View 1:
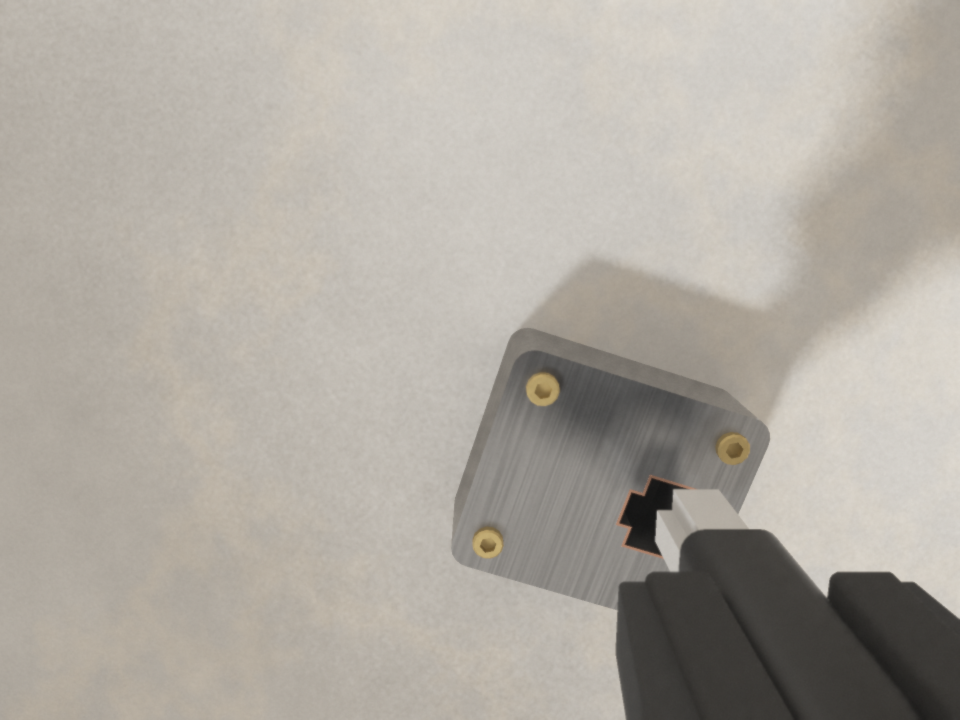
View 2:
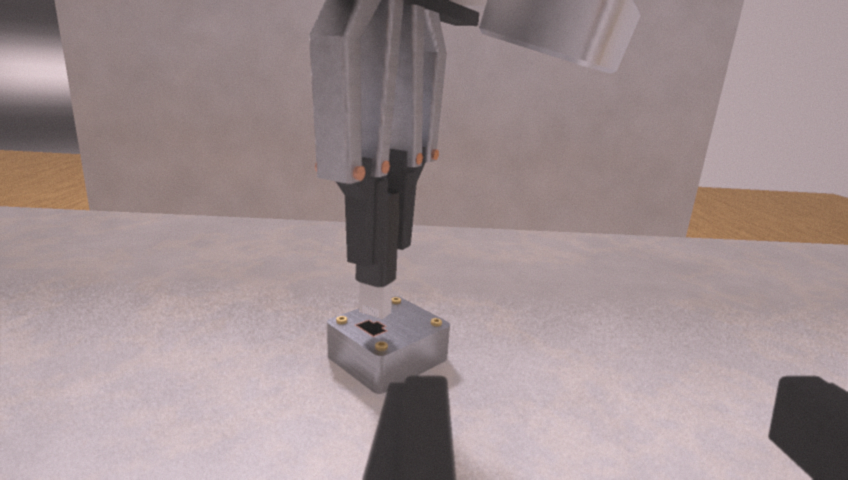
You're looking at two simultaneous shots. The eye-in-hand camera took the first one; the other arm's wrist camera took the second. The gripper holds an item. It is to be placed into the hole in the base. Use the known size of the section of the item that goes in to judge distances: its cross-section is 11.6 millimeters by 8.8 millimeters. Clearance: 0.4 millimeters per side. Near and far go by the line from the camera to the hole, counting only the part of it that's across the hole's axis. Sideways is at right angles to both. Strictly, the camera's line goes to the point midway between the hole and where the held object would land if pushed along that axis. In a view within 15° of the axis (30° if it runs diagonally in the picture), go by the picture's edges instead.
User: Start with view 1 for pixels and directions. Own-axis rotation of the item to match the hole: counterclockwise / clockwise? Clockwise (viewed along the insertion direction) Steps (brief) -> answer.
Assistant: Across its tip, its midline runs from (663, 525) to (722, 525)
Matched to the hole, that would run from (665, 516) to (720, 533)
So it's rolled about 18° counterclockwise
Answer: Clockwise

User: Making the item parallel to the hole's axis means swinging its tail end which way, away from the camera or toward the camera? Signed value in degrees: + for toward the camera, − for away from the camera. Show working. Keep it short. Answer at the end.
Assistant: If it were straight, the item would be seen about 30° from end-on
It's seen about 31° from end-on
Its tail end leans 31 - 30 = 1° away from the camera, so its tip points toward the camera
Answer: +1

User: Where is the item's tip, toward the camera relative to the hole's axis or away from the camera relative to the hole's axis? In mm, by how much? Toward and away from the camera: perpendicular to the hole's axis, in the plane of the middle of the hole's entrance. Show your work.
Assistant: View 1: tip at (692, 525), hole at (659, 517)
View 2: tip at (375, 312), hole at (371, 328)
Let g be the gap along the axis, d the offset away from view 1's camera, and s the offset to the right in view 1
s ≈ 4.0 mm
In view 1 it looks 3.0 mm out along the axis: 0.48 g + 0.88 d - 0.03 s = 3.0
In view 2 it looks 6.3 mm out along the axis: 0.87 g + 0.02 d - 0.49 s = 6.3
Solving: g = 9.5 mm, d = -1.7 mm
Answer: 1.7 mm toward

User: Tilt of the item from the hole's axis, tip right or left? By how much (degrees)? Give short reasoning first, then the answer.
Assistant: Tip at (692, 525)
30 mm back along its center line: (770, 649)
If it were straight, that would be at (769, 649)
The difference has a component of 0.8 px right
At about 9.24 px/mm, that's 0.8 / 9.24 = 0.1 mm
Its tail end leans asin(0.1 / 30) = 0° that way
Answer: 0°
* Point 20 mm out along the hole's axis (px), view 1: (693, 583)
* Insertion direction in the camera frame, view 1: [0.00, -0.24, 0.97]
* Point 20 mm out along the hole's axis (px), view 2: (372, 285)
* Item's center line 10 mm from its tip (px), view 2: (375, 290)
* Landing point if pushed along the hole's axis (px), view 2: (374, 332)
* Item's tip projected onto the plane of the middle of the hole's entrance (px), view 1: (676, 498)
